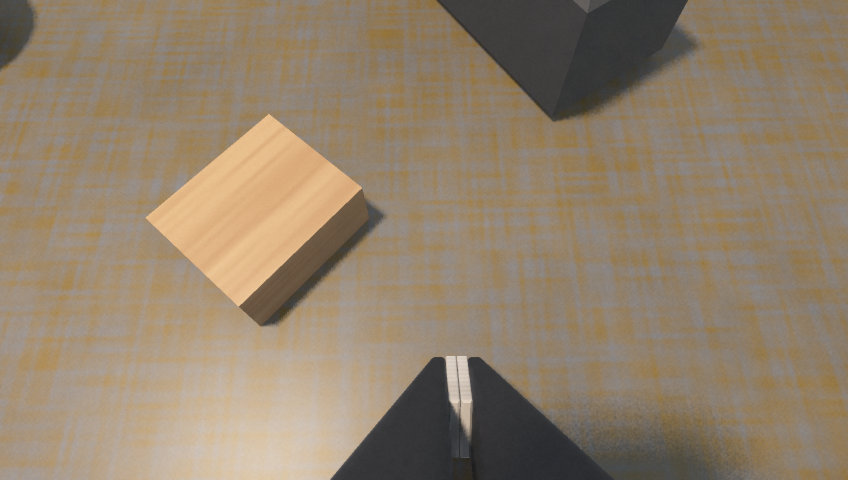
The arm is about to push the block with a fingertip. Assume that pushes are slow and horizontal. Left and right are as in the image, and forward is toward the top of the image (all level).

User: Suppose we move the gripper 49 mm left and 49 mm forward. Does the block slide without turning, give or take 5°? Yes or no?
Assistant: No
